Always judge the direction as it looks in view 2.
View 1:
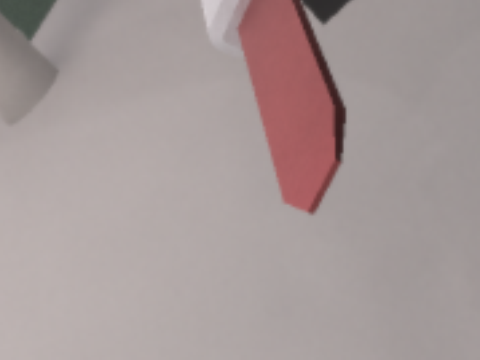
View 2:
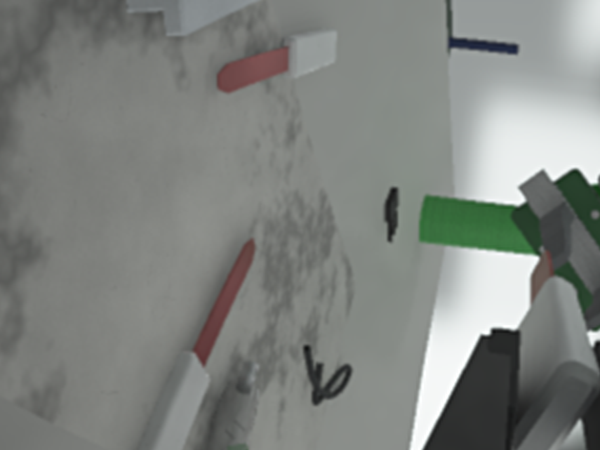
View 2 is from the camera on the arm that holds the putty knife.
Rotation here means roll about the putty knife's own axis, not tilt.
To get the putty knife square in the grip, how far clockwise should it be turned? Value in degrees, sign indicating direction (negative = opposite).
-23
